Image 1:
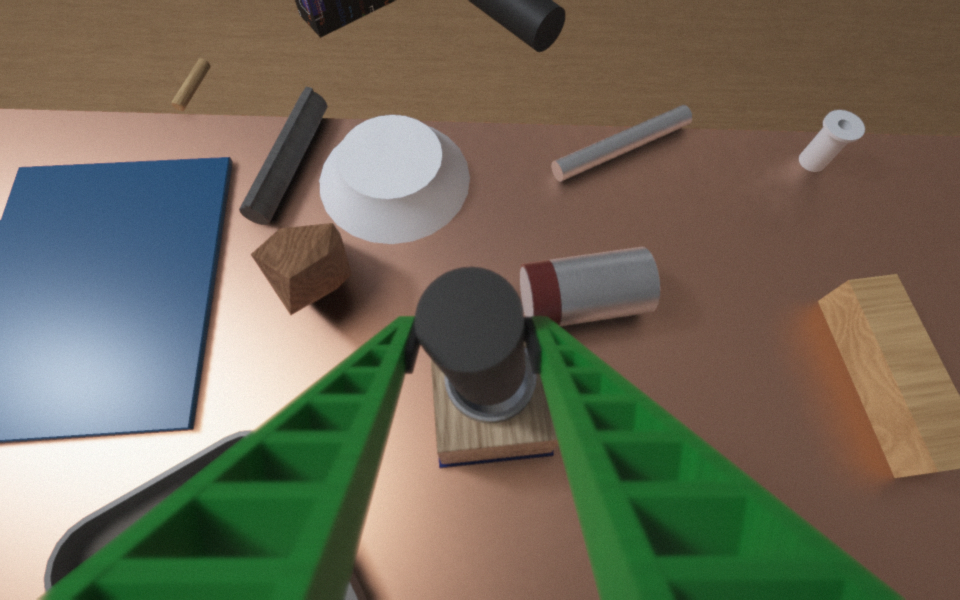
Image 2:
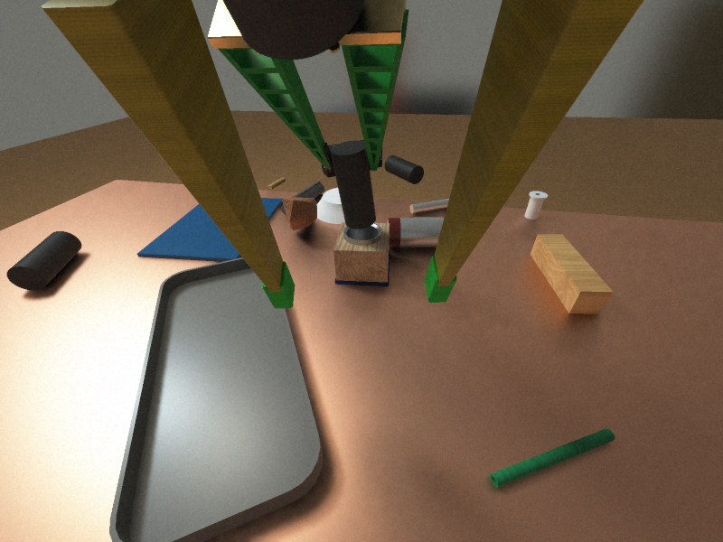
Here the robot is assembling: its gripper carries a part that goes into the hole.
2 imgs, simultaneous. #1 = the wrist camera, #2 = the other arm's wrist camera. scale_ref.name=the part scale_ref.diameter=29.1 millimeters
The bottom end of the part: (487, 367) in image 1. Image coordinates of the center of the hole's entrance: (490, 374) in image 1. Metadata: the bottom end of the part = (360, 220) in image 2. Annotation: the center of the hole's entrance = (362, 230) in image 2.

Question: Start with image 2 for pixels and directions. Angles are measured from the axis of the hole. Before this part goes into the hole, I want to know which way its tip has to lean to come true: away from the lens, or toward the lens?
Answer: Toward the lens

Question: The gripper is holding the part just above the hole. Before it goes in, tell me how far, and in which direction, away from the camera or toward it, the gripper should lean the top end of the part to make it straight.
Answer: 4 degrees, away from the camera

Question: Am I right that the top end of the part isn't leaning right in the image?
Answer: Yes

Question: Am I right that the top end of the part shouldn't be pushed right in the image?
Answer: No
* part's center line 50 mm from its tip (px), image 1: (475, 334)
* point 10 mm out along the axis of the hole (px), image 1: (491, 367)
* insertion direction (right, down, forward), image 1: [-0.01, 0.41, 0.91]
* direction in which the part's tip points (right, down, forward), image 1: [0.09, 0.31, 0.95]
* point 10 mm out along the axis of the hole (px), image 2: (362, 221)
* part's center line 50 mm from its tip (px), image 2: (351, 169)
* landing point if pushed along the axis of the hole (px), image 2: (360, 230)
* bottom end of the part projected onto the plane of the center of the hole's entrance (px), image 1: (486, 375)

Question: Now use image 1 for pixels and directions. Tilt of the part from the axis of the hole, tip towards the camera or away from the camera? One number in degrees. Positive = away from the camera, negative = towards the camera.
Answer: 6

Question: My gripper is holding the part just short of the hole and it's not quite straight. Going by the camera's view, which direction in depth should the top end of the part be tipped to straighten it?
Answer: Away from the camera
